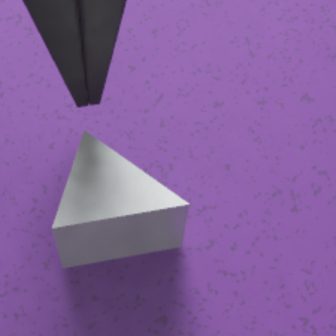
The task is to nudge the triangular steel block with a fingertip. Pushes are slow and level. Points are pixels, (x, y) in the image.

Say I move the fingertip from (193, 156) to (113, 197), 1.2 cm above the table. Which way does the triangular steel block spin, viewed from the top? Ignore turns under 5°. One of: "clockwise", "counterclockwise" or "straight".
counterclockwise
